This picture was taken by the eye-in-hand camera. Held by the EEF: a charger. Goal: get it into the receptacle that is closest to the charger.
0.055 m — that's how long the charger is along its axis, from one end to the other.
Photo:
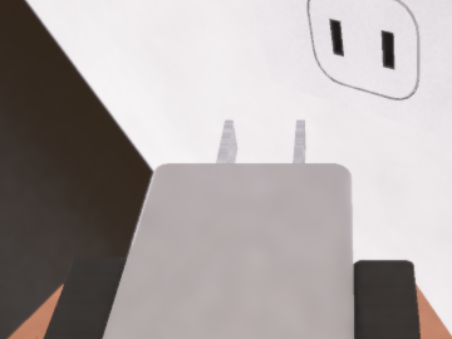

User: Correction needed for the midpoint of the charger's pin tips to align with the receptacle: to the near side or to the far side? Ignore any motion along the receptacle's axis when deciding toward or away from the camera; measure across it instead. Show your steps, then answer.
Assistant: Leading end at (266, 133), receptacle at (361, 44)
Gap along the axis ≈ 30.9 mm
Pushed straight in, it lands at (364, 51)
Its miss has a component of 2.4 px to the far side
Scale that way ≈ 3.64 px/mm
Offset = 2.4 / 3.64 = 0.7 mm
Answer: Near side

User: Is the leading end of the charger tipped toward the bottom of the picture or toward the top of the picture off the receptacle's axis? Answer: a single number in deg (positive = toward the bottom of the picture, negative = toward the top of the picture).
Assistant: -24

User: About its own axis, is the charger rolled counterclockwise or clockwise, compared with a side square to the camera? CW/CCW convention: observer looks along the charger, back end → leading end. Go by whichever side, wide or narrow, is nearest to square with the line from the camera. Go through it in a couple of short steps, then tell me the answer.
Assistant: Across its leading end, its midline runs from (227, 133) to (305, 133)
Square to the camera, that would run from (227, 126) to (305, 139)
So it's rolled about 11° counterclockwise
Answer: Counterclockwise

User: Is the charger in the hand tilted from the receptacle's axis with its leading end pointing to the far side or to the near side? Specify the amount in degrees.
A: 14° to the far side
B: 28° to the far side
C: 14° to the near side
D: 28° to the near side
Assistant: B

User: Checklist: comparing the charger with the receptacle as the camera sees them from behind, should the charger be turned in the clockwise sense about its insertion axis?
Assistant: No

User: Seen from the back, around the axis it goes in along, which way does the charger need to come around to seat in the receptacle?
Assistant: Counterclockwise

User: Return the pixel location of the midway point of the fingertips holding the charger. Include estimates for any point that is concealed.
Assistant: (245, 280)

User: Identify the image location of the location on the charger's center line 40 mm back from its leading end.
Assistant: (242, 314)

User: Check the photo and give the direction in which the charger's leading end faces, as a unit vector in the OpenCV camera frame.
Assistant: [0.04, -0.79, 0.61]

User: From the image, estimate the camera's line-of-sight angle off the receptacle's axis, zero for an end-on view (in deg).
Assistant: 45°
